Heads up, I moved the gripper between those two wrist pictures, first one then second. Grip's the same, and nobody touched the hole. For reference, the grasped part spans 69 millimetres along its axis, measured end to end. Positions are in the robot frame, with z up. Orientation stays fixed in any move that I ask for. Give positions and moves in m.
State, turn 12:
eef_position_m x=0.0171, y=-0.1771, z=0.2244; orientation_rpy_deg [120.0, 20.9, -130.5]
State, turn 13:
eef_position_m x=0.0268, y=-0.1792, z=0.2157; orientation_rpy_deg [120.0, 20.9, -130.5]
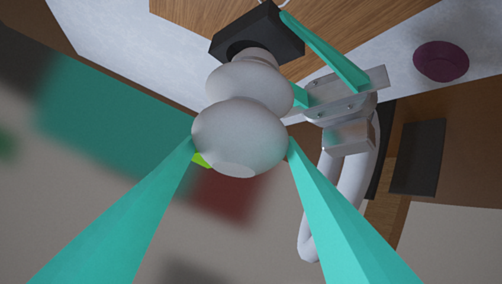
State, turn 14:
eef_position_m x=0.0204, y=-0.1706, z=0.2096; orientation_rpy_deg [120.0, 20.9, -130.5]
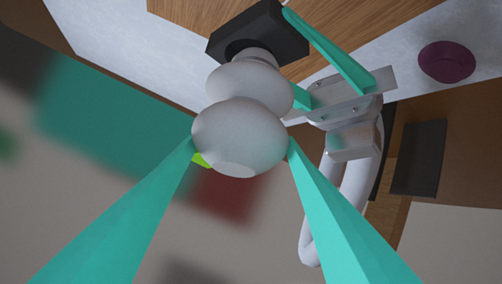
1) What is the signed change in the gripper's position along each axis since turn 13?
x=-0.0064, y=0.0086, z=-0.0061
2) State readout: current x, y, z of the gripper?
x=0.0204, y=-0.1706, z=0.2096
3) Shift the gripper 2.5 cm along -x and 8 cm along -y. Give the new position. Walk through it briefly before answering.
Now at x=0.0204, y=-0.1706, z=0.2096
Move by x=-0.0250, y=-0.0800, z=0.0000
x: 0.0204 - 0.0250 = -0.0046
y: -0.1706 - 0.0800 = -0.2506
z: 0.2096 + 0.0000 = 0.2096
So: x=-0.0046, y=-0.2506, z=0.2096
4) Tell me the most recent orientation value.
[120.0, 20.9, -130.5]
